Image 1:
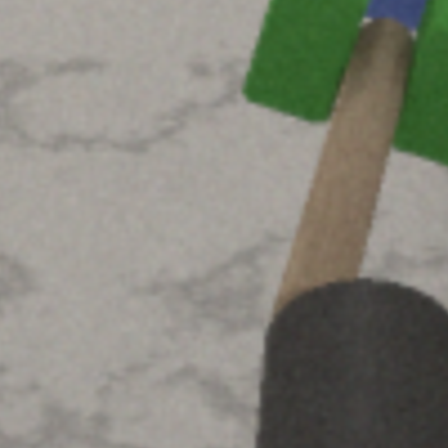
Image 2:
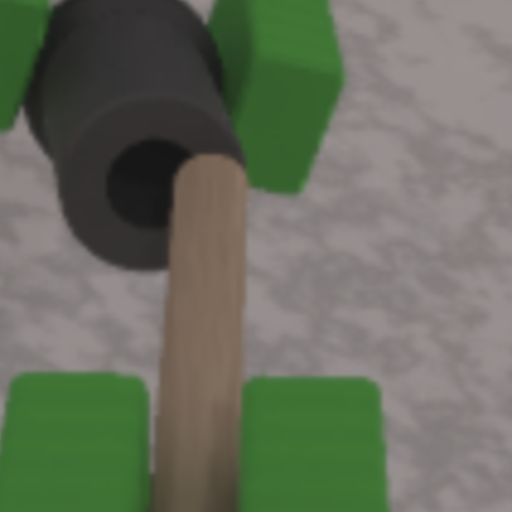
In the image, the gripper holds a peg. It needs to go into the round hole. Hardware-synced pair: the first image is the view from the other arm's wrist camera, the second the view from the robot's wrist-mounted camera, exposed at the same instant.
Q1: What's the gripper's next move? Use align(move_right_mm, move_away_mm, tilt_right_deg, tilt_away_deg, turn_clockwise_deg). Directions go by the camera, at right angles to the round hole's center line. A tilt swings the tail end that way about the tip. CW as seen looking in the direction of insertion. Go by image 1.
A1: align(4.1, 1.1, -7, -12, 0)
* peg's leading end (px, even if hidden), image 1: (307, 324)
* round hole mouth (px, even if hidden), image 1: (364, 344)
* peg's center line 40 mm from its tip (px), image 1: (380, 63)
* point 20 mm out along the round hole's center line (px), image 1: (370, 151)
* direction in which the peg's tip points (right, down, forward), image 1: [-0.11, 0.39, -0.91]
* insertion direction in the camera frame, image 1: [0.00, 0.59, -0.81]
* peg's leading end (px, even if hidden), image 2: (211, 182)
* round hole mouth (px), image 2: (153, 184)
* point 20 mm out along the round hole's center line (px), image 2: (188, 295)
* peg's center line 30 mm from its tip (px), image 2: (197, 443)
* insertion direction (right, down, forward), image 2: [-0.14, -0.18, 0.97]
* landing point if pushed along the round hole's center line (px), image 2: (210, 179)
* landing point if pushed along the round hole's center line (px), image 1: (307, 331)
